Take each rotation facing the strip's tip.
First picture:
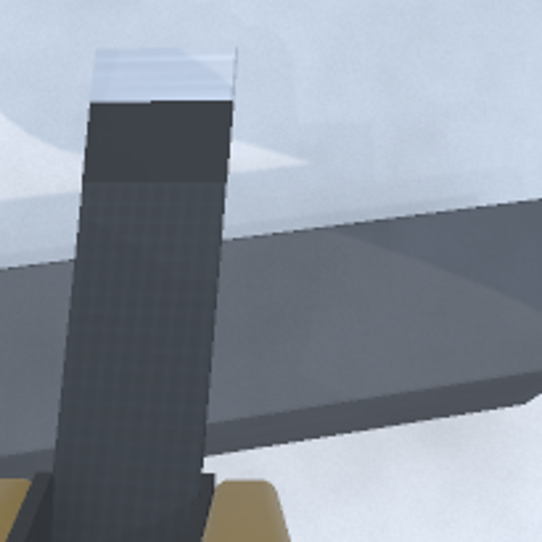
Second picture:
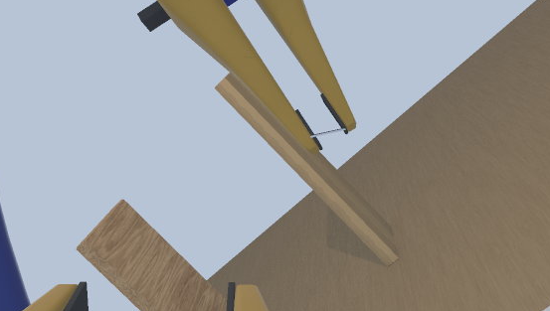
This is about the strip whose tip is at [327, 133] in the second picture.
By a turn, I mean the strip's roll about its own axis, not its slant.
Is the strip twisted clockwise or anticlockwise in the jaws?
Clockwise
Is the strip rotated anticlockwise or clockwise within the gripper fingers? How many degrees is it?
20 deg clockwise
